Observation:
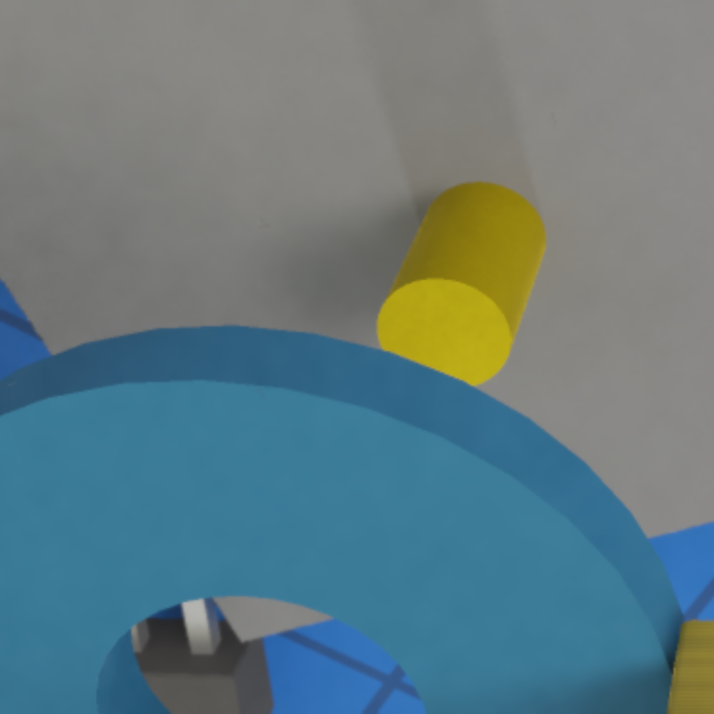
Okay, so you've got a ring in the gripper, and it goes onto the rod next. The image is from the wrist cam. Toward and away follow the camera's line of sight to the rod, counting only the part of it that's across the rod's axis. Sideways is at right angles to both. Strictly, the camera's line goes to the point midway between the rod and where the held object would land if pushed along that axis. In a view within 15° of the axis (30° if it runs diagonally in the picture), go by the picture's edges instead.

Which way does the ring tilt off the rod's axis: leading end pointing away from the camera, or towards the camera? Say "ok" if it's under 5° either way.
ok
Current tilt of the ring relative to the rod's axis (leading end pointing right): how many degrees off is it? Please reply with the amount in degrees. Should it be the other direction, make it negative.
-0.2
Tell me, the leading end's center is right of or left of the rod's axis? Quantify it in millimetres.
left, 1.3 mm
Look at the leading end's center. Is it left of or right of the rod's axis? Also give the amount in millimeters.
left, 1.3 mm
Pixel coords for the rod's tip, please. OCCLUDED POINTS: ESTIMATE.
(444, 334)
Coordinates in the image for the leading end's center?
(291, 654)
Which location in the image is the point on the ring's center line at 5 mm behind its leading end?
(268, 710)
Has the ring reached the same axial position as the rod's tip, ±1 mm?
no
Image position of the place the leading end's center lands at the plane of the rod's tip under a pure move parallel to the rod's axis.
(427, 334)
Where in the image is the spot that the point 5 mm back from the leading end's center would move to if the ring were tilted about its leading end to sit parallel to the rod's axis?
(268, 710)
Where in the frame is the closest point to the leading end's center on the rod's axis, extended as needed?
(312, 656)
